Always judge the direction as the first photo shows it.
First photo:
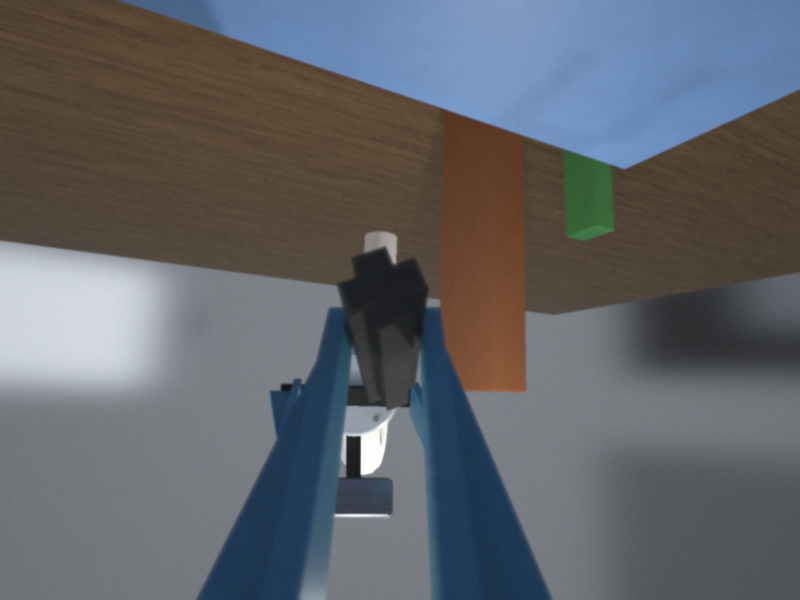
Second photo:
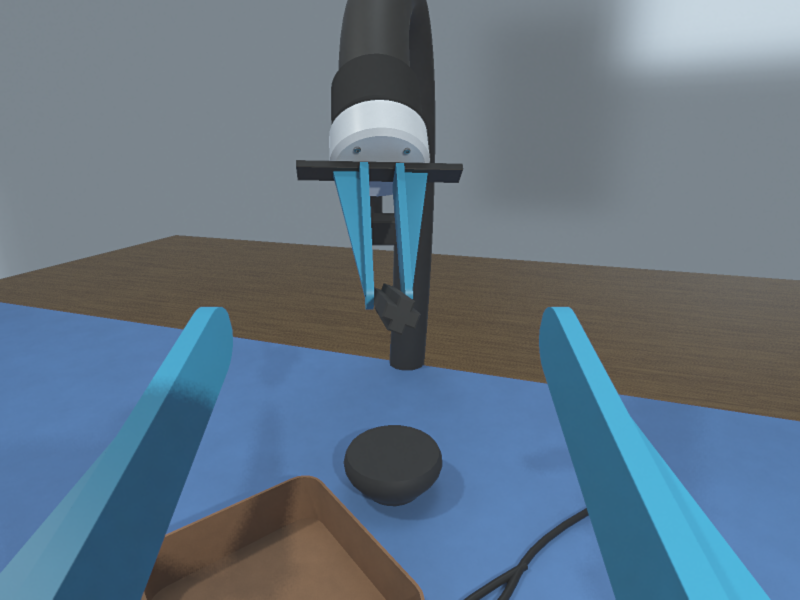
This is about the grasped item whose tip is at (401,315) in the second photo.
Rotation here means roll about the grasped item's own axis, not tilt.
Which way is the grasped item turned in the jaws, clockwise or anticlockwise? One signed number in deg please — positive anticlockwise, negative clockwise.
+21

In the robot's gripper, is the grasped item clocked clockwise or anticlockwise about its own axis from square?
anticlockwise
